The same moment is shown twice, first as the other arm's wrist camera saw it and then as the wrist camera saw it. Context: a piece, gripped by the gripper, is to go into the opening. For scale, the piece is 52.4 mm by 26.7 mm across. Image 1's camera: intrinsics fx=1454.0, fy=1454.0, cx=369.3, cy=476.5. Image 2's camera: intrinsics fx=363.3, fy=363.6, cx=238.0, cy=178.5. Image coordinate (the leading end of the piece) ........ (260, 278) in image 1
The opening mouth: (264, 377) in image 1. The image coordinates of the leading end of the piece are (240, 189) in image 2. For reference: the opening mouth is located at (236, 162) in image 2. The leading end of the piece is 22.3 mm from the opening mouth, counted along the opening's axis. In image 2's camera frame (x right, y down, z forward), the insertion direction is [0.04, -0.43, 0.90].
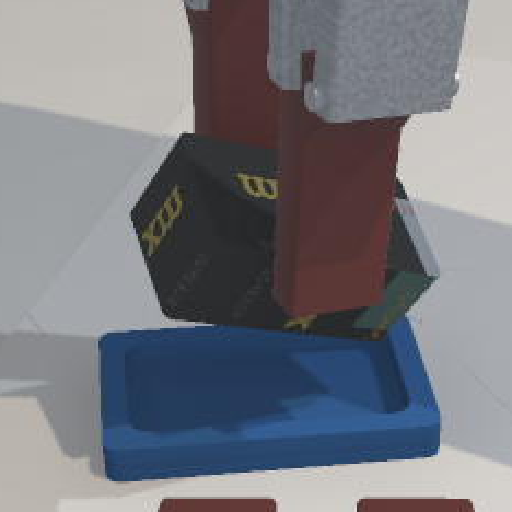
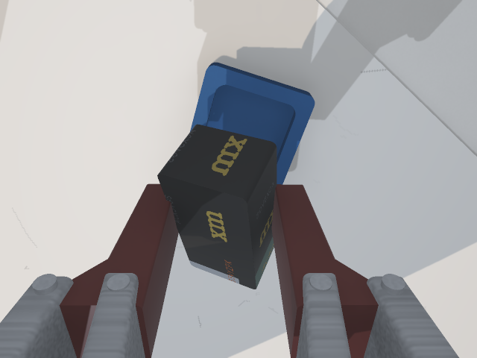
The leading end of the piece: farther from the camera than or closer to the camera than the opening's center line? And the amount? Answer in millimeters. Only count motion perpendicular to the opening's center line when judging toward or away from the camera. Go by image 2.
0 mm
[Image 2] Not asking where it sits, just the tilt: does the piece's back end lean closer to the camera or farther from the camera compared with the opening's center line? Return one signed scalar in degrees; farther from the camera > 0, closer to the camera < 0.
27
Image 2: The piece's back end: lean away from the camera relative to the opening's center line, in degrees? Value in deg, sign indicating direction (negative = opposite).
27
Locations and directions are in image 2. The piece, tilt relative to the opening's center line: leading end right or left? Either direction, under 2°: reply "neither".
Right
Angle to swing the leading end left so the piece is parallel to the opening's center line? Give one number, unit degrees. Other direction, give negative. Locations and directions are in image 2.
20
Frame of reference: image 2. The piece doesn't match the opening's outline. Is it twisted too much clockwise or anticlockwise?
anticlockwise
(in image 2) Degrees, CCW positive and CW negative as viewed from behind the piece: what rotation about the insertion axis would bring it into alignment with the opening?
-17°
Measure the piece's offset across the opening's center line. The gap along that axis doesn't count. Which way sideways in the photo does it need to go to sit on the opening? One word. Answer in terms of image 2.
left
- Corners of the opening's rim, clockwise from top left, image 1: (124, 344), (387, 327), (413, 411), (128, 433)
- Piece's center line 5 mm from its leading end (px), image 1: (272, 262)
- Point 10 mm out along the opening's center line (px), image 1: (263, 336)
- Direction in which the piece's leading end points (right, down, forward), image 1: [-0.54, 0.54, 0.65]
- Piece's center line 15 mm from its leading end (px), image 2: (222, 223)
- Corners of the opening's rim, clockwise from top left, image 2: (218, 81), (298, 107), (251, 230), (182, 210)
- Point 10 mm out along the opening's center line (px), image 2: (235, 173)
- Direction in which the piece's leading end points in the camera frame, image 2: [0.40, -0.71, 0.58]
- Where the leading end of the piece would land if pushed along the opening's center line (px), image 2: (242, 164)
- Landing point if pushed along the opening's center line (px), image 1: (262, 370)
